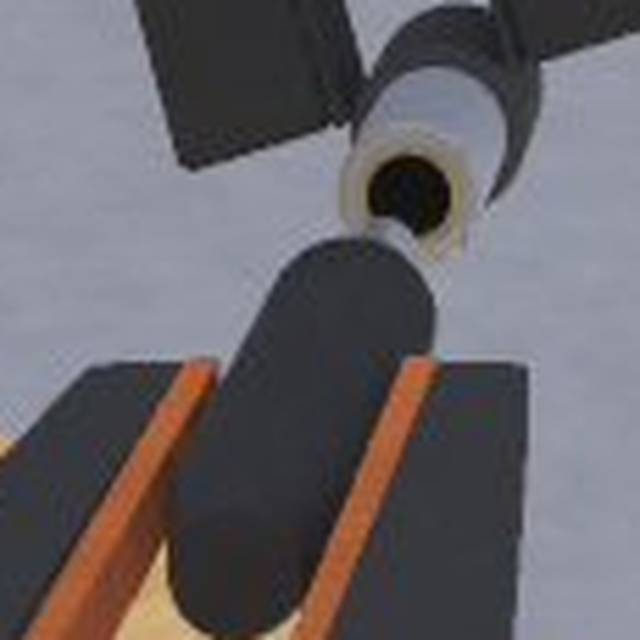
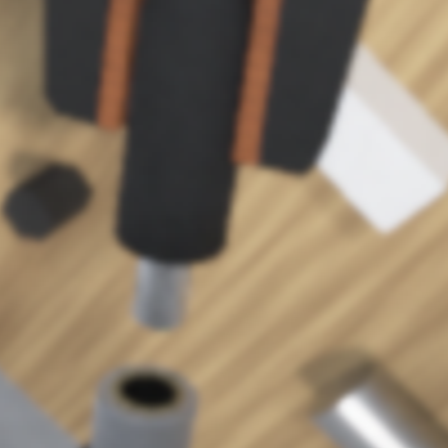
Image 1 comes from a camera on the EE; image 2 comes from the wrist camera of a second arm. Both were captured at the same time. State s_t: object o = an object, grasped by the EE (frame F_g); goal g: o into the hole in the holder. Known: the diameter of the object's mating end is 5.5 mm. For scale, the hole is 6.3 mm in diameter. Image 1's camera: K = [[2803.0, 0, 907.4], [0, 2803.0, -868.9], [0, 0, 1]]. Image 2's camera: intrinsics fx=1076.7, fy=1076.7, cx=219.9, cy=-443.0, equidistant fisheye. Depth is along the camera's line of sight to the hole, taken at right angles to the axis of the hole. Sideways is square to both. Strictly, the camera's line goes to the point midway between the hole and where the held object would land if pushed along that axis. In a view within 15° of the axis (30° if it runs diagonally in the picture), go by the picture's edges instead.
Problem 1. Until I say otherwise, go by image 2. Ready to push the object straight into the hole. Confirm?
Yes. It's lined up and straight, so guide it straight in.
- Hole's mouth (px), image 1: x=408, y=196
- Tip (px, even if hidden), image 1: x=382, y=252
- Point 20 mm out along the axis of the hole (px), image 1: x=354, y=313
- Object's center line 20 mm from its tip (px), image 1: x=322, y=384
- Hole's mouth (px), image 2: x=148, y=391
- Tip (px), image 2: x=158, y=321
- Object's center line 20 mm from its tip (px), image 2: x=181, y=160
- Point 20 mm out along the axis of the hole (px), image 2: x=168, y=246
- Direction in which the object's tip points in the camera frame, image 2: [-0.13, 0.99, -0.08]
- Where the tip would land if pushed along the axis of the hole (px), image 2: x=147, y=392
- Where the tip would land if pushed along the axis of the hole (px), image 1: x=408, y=195
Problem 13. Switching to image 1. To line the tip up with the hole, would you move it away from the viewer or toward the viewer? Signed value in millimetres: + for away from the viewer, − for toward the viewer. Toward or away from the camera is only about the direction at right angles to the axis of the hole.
0
